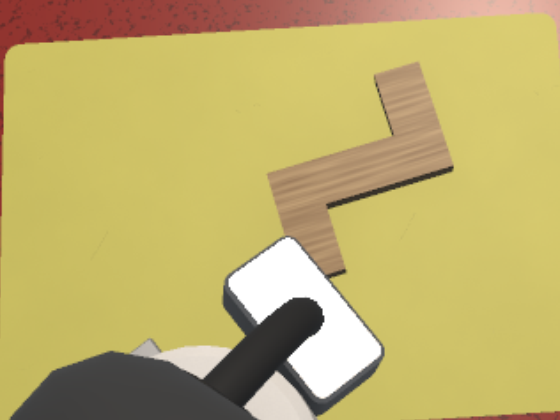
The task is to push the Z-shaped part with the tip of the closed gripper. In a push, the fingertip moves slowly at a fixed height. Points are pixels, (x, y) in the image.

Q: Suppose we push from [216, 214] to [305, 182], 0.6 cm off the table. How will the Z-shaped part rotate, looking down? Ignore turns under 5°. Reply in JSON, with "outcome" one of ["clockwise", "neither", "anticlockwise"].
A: {"outcome": "neither"}
